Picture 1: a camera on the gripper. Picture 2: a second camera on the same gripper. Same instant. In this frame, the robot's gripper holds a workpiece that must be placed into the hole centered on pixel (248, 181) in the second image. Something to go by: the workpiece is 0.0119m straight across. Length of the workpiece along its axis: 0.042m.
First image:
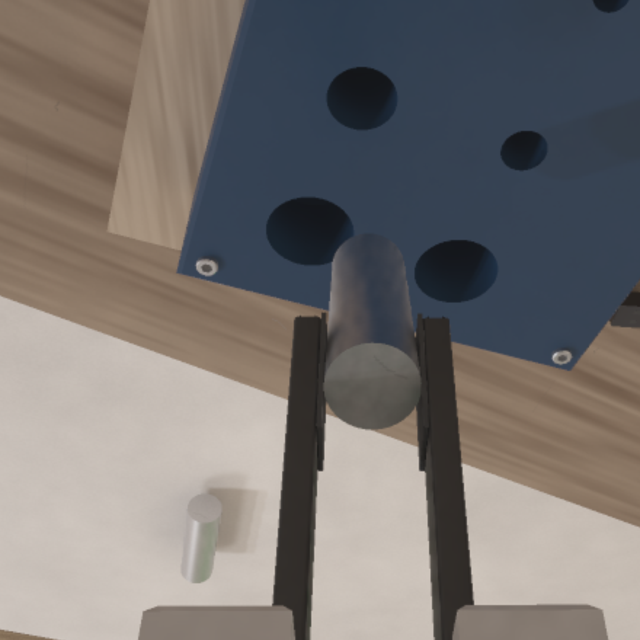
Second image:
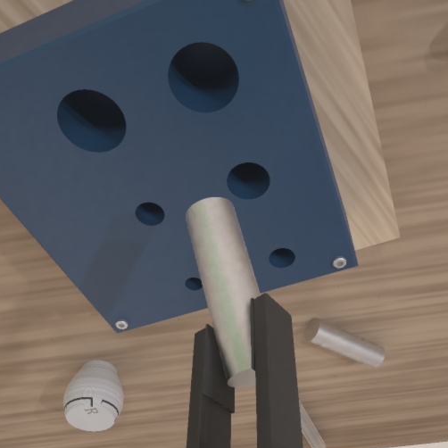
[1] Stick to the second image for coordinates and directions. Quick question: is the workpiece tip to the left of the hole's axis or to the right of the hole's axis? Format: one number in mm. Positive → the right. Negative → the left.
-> -10.1
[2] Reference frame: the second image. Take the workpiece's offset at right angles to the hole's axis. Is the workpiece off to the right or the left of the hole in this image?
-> The left
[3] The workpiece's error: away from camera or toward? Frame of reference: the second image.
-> Toward the camera.
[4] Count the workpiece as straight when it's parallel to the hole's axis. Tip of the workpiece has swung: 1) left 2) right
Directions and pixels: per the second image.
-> 1
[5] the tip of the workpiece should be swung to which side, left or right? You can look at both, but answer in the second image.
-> right
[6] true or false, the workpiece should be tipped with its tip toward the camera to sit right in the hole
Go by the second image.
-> false
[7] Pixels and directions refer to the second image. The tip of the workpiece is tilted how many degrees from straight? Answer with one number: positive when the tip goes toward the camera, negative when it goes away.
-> +17°
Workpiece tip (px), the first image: (368, 267)
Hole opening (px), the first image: (362, 99)
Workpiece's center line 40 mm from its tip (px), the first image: (372, 379)
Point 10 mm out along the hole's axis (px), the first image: (361, 131)
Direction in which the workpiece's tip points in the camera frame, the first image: [-0.04, -0.41, 0.91]
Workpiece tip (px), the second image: (209, 213)
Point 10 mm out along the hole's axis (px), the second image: (249, 202)
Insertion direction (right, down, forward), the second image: [-0.04, -0.75, 0.66]
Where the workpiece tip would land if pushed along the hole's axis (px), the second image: (211, 149)
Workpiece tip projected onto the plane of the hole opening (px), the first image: (368, 167)
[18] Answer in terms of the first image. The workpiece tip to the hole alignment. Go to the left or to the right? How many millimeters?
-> Left, 1.1 mm
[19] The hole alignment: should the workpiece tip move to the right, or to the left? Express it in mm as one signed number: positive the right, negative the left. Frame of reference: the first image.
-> -1.1
